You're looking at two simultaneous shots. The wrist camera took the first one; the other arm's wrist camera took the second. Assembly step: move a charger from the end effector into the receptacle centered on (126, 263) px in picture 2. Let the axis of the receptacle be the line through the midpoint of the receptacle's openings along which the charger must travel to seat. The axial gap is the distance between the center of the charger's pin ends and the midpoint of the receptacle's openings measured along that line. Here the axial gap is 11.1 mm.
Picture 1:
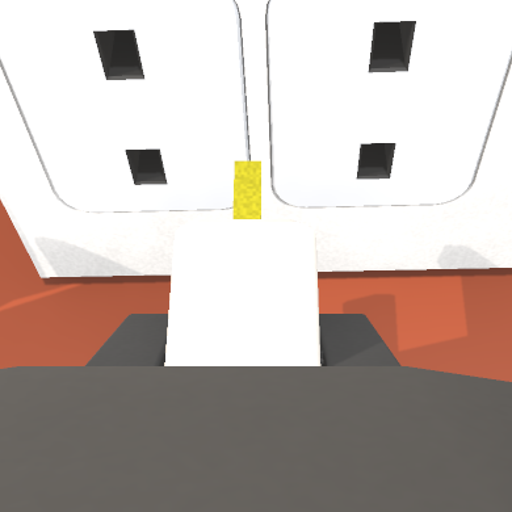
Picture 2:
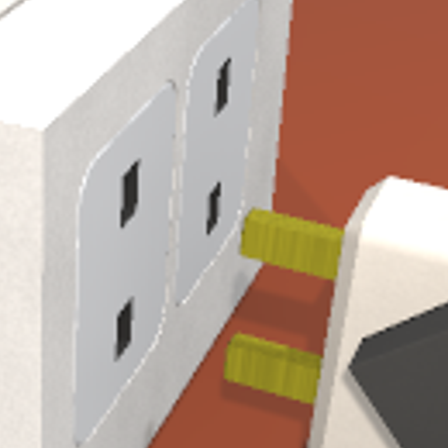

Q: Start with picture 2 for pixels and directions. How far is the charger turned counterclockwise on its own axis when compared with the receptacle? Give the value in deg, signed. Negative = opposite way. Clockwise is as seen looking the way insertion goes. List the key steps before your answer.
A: Across its tip, its midline runs from [226, 371] to [246, 212]
Matched to the receptacle, that would run from [226, 370] to [245, 213]
So it's rolled about 2° clockwise
Final answer: -2

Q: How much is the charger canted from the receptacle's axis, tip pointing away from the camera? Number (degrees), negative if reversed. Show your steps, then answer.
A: If it were straight, the charger would be seen about 77° from end-on
It's seen about 78° from end-on
Its back end leans 78 - 77 = 1° away from the camera, so its tip points towards the camera
Final answer: -1

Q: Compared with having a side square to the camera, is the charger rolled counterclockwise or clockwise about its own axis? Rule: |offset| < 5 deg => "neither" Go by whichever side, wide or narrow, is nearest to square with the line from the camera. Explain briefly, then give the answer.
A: Across its tip, its midline runs from [226, 371] to [246, 212]
Square to the camera, that would run from [212, 384] to [260, 204]
So it's rolled about 31° counterclockwise
Final answer: counterclockwise

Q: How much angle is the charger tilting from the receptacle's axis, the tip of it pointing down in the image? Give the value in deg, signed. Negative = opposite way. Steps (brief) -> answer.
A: Tip at [236, 294]
20 mm back along its center line: [364, 329]
If it were straight, that would be at [365, 325]
The difference has a component of 3.5 px down in the image
At about 6.8 px/mm, that's 3.5 / 6.8 = 0.5 mm
Its back end leans asin(0.5 / 20) = 1° that way, so its tip points up in the image
Final answer: -1

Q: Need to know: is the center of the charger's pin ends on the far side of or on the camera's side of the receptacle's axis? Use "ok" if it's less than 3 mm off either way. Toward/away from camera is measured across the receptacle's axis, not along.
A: far side

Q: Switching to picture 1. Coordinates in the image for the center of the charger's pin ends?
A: [249, 220]

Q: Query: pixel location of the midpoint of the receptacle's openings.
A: [134, 116]

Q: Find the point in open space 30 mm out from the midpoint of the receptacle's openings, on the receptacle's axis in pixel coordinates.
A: [116, 267]

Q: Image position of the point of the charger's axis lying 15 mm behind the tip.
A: [248, 295]

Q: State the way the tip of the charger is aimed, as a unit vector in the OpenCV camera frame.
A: [0.00, -0.90, 0.44]

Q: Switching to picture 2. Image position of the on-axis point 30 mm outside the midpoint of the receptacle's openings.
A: [336, 313]

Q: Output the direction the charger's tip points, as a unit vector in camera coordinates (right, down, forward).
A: [-0.92, -0.24, 0.31]

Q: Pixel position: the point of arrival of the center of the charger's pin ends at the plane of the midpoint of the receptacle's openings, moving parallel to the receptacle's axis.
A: [167, 278]

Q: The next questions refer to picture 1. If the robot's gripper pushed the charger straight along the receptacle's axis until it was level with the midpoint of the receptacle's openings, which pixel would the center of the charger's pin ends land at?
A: [250, 170]

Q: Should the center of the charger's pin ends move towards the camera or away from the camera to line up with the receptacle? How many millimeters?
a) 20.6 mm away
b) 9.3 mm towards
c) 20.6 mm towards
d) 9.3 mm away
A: b

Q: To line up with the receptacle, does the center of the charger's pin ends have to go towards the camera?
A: yes

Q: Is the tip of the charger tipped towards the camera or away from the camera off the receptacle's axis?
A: towards
